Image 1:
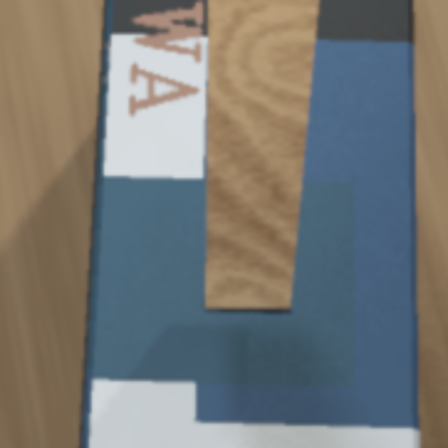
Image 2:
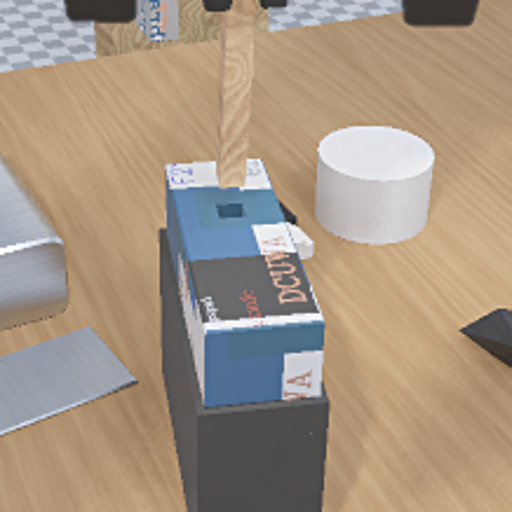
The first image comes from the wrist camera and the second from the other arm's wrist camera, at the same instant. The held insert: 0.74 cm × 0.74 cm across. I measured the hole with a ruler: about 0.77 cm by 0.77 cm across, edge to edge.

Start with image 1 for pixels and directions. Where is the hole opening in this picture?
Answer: (249, 271)

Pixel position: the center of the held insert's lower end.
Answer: (248, 272)

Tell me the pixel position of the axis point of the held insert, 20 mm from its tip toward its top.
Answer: (253, 156)

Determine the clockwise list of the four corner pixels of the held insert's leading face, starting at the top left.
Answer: (211, 240), (284, 241), (285, 306), (210, 305)

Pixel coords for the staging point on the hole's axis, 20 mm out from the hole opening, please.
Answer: (254, 191)

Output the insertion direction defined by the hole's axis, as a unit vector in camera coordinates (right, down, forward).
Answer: [0.00, 0.37, 0.93]

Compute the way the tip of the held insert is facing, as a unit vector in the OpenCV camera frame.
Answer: [0.00, 0.50, 0.87]

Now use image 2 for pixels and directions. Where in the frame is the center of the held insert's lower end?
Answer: (230, 180)

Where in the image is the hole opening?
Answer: (230, 210)

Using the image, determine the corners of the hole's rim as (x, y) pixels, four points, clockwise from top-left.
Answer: (215, 204), (241, 202), (246, 216), (219, 218)

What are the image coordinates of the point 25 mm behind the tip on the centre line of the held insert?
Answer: (233, 108)

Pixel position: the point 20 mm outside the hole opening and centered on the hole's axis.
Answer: (231, 149)

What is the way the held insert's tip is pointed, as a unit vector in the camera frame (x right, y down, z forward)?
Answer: [-0.04, 0.78, 0.63]

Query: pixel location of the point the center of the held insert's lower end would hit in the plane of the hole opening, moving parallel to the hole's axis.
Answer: (230, 204)

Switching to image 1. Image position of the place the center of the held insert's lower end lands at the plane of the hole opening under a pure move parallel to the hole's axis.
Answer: (246, 302)

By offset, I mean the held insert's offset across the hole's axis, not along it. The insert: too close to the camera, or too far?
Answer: Too close

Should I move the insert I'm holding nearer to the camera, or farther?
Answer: I should move it farther.

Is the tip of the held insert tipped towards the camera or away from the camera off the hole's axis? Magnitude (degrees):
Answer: 8 degrees towards

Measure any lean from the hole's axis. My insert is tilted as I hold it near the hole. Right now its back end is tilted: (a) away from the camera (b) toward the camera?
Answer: a

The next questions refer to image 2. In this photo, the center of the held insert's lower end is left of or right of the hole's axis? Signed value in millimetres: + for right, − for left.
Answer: -0.3

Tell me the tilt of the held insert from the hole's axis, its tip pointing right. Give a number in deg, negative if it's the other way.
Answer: -1
